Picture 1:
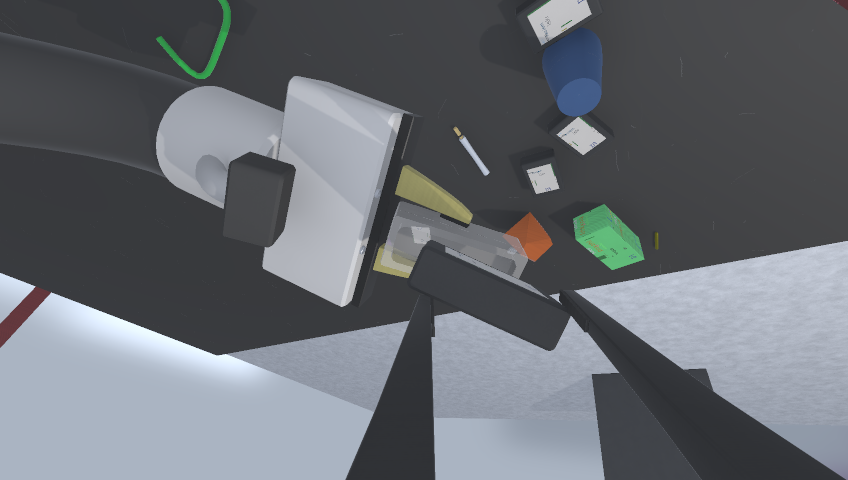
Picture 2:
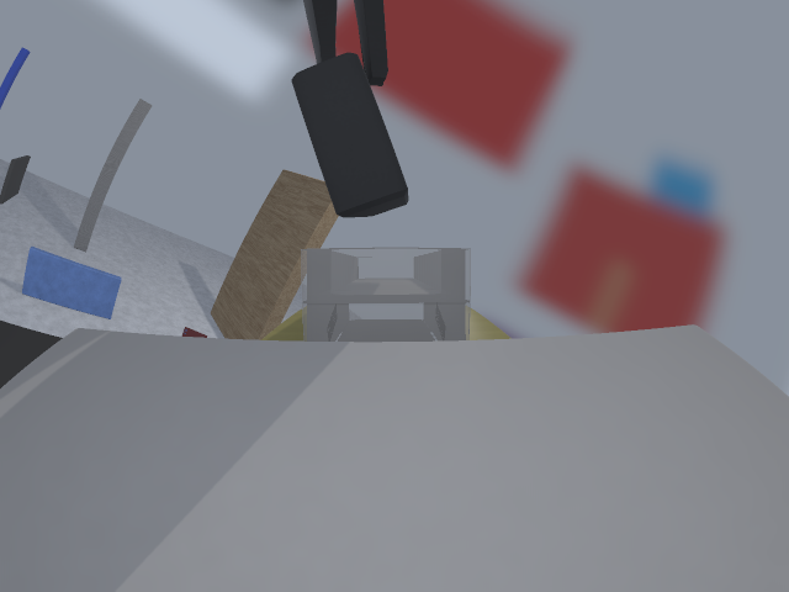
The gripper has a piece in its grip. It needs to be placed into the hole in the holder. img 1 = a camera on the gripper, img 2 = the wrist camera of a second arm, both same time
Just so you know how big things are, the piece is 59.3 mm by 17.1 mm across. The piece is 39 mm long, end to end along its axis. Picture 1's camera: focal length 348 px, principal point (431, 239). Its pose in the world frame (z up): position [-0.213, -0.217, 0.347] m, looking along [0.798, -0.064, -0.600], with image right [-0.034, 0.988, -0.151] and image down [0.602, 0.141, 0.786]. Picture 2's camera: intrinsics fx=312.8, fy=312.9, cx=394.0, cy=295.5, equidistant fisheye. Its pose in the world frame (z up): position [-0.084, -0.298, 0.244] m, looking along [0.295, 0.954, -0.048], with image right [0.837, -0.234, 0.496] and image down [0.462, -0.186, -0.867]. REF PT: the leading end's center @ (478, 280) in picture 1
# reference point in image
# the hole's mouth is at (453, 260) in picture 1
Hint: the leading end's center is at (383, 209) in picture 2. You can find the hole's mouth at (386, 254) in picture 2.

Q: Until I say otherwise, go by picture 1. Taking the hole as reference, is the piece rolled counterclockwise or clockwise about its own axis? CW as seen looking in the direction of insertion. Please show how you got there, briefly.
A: Across its leading end, its midline runs from (472, 294) to (485, 266)
Matched to the hole, that would run from (473, 294) to (483, 266)
So it's rolled about 6° clockwise
So: Clockwise
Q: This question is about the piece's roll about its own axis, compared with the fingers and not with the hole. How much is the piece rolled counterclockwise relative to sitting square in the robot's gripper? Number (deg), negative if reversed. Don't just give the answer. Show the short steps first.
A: Across its leading end, its midline runs from (472, 294) to (485, 266)
Square in the fingers, that would run from (479, 295) to (478, 265)
So it's rolled about 26° clockwise
So: -26
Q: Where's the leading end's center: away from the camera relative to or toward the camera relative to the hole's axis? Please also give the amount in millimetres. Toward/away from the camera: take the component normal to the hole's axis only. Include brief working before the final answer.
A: Picture 1: leading end at (478, 280), hole at (453, 260)
Picture 2: leading end at (383, 209), hole at (386, 254)
Let g be the gap along the axis, d the offset away from picture 1's camera, and s the offset to the right in picture 1
s ≈ 10.8 mm
In picture 1 it looks 10.0 mm out along the axis: 0.46 g + 0.89 d - 0.06 s = 10.0
In picture 2 it looks 14.1 mm out along the axis: 1.0 g - 0.01 d - 0.03 s = 14.1
Solving: g = 14.5 mm, d = 4.5 mm
So: Away, 4.5 mm
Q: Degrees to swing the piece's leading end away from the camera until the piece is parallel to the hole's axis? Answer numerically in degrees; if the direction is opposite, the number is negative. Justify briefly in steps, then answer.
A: Leading end at (478, 280)
30 mm back along its center line: (486, 294)
If it were straight, that would be at (486, 319)
The difference has a component of 22.3 px toward the camera
At about 2.16 px/mm, that's 22.3 / 2.16 = 10.3 mm
Its back end leans asin(10.3 / 30) = 20° that way, so its leading end points away from the camera
So: -20
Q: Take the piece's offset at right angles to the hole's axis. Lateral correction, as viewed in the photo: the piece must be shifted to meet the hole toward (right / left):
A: Left
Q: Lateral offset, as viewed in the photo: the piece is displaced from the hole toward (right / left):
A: Right
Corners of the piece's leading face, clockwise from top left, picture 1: (430, 241), (540, 291), (527, 319), (417, 269)
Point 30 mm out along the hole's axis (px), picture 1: (455, 292)
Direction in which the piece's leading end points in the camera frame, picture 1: [0.04, -0.06, 1.00]
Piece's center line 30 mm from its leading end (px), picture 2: (352, 122)
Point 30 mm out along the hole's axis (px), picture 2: (386, 148)
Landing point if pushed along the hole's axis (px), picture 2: (383, 255)
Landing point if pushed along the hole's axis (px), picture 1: (476, 266)
